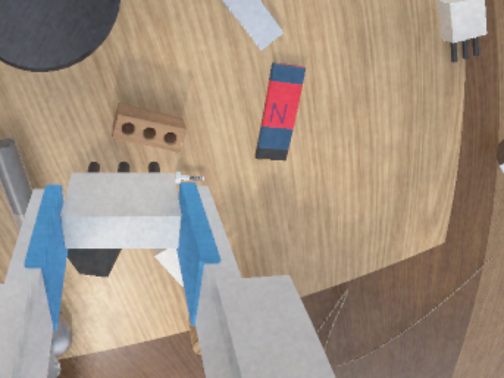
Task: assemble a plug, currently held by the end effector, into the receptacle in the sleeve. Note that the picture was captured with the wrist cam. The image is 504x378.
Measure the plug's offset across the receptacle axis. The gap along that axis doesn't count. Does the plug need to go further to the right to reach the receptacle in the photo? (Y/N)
Y
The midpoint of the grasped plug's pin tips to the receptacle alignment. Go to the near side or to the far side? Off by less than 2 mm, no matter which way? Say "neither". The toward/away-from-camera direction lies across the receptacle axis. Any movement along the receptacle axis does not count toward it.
Far side
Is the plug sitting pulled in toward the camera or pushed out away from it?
Pulled in toward the camera, 12 mm.
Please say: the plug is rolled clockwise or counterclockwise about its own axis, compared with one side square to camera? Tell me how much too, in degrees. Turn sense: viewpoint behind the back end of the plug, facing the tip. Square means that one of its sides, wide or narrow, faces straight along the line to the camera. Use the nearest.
Counterclockwise, 3.1°
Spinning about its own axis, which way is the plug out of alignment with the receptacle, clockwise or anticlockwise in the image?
It's out anticlockwise.
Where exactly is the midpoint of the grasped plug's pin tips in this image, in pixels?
(124, 166)
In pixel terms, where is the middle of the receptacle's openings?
(149, 133)
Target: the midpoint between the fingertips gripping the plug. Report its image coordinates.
(121, 215)
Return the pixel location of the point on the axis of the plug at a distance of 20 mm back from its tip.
(122, 193)
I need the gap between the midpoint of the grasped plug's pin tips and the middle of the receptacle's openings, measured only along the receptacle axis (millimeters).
59 mm
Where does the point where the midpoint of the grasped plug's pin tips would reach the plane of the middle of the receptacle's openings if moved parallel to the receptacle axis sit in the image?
(122, 116)
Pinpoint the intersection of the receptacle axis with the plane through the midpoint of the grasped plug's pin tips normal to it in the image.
(159, 188)
